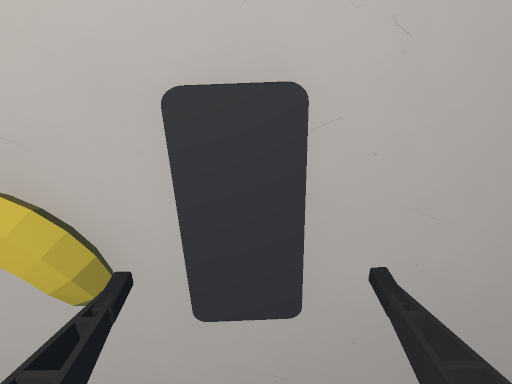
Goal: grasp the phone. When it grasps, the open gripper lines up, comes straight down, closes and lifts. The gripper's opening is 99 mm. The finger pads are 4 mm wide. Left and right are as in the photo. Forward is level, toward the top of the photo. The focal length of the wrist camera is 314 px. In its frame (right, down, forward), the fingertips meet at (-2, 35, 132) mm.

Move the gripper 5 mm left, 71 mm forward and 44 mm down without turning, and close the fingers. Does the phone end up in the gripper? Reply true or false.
false
